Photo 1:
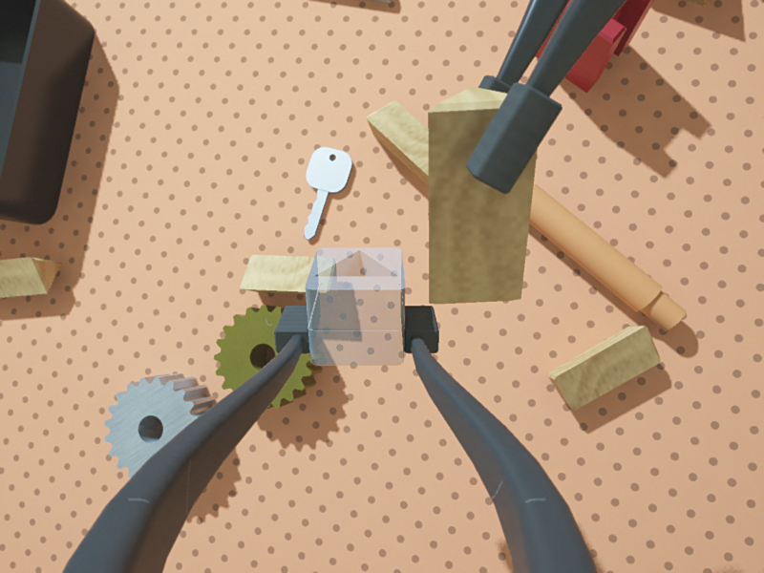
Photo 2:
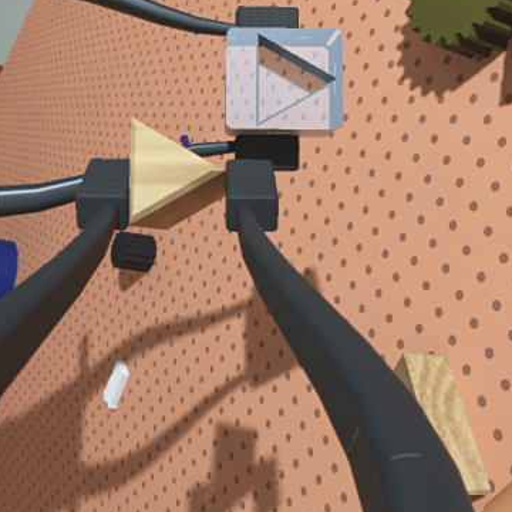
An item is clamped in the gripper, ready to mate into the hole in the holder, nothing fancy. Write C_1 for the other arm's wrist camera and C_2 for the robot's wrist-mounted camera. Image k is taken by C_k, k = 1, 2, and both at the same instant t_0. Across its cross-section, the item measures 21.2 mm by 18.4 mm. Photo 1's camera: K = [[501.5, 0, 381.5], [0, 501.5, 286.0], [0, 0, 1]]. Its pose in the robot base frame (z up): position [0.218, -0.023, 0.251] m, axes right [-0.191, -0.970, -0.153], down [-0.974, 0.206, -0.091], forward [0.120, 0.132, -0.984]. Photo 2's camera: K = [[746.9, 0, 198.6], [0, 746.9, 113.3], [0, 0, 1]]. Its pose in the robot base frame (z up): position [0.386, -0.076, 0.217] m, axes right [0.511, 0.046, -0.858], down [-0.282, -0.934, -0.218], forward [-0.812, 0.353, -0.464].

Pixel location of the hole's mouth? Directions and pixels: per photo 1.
(357, 266)

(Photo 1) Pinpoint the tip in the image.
(470, 291)

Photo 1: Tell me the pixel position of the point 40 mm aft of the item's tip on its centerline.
(478, 123)

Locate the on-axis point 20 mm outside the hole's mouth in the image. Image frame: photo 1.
(355, 198)

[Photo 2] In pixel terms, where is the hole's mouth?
(284, 78)

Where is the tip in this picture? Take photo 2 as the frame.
(192, 187)

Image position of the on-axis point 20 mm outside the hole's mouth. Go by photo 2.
(292, 64)

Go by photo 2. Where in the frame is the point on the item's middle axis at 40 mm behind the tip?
(164, 172)

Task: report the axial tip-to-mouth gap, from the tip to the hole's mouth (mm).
4 mm

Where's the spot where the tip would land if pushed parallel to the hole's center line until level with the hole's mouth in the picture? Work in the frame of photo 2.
(192, 187)

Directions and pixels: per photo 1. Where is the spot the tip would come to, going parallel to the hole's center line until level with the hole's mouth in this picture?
(469, 304)

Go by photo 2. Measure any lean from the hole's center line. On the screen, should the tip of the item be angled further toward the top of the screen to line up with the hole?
Yes

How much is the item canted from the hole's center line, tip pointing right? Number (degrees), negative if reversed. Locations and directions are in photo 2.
6

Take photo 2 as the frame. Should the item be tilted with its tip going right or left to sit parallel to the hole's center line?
left

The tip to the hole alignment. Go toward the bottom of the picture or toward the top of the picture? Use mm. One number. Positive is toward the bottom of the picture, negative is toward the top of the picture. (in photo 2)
-28
